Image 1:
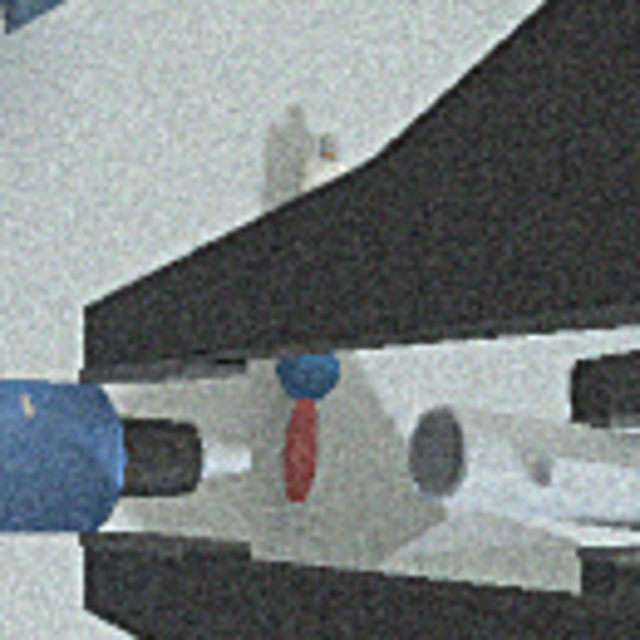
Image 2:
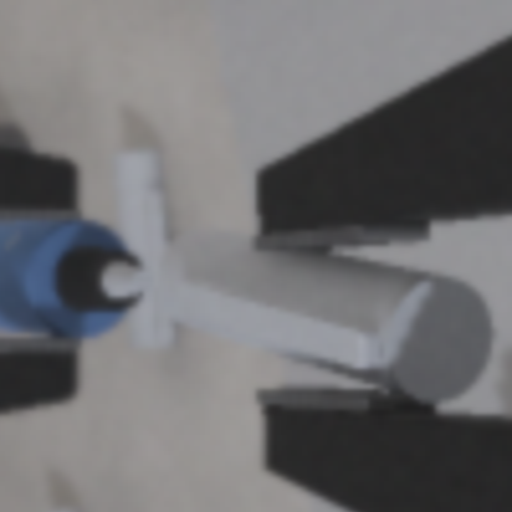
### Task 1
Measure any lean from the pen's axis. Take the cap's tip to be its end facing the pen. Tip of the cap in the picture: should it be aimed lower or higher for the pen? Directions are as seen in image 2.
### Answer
lower
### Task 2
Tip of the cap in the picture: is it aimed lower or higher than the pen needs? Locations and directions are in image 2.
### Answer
higher
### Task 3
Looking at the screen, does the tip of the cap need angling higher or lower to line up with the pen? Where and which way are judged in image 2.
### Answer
Lower
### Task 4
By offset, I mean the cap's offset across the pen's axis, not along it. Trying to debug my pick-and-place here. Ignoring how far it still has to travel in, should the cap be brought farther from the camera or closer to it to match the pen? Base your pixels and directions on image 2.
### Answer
Farther
